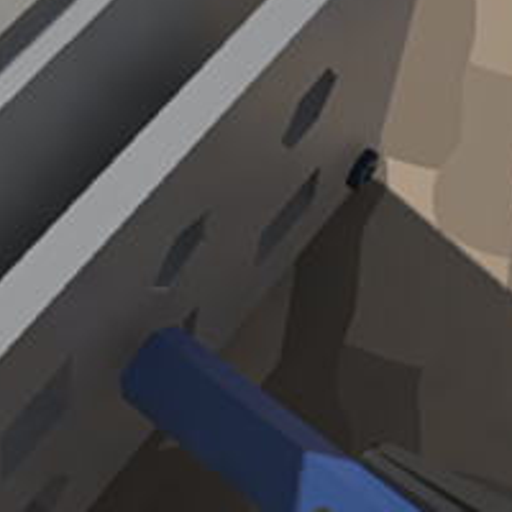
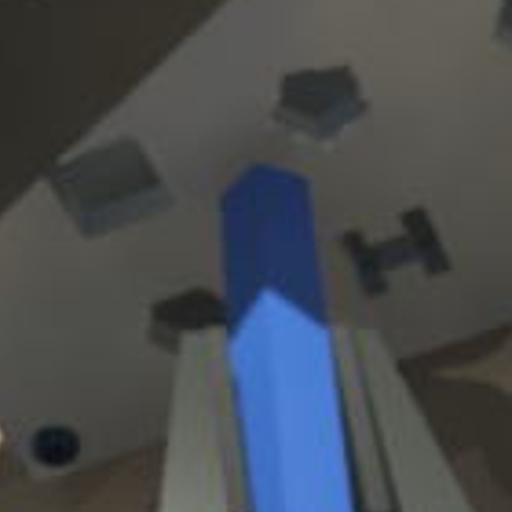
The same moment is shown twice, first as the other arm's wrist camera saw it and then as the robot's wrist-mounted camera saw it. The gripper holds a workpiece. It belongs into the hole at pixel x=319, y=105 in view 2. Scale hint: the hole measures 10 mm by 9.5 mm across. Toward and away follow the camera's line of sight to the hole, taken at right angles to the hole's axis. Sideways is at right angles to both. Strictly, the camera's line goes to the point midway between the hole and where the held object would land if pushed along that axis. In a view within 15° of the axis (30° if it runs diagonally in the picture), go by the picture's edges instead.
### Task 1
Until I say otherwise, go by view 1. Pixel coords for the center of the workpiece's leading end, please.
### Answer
(145, 359)
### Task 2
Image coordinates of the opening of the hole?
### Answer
(182, 254)
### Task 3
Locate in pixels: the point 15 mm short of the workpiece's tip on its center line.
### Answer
(261, 451)
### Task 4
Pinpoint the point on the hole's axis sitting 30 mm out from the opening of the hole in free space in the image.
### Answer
(433, 427)
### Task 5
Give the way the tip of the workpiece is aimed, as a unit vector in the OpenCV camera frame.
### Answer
[-0.73, -0.49, 0.47]
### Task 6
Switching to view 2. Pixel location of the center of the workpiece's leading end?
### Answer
(267, 197)
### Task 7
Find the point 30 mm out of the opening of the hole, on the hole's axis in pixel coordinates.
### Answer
(362, 304)
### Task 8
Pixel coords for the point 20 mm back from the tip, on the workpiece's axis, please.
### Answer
(279, 331)
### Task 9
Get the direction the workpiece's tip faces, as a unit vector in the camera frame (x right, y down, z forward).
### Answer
[0.05, -0.60, 0.80]
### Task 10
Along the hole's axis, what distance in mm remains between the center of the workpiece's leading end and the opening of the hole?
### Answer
2 mm
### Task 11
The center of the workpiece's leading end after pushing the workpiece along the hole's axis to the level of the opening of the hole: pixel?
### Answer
(264, 184)
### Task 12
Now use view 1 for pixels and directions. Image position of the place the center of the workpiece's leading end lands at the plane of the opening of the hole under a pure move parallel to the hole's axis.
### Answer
(127, 346)
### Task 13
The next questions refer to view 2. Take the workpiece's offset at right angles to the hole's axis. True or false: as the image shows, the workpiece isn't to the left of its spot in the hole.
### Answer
False
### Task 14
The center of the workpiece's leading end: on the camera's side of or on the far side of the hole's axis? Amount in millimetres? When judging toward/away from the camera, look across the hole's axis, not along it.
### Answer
9 mm to the far side
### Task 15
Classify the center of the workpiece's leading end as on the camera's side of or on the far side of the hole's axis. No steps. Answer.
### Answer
far side
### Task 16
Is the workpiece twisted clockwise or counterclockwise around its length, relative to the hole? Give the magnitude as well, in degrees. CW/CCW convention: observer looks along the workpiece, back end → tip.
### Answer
26° clockwise
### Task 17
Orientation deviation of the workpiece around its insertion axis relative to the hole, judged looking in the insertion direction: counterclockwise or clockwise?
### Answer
clockwise
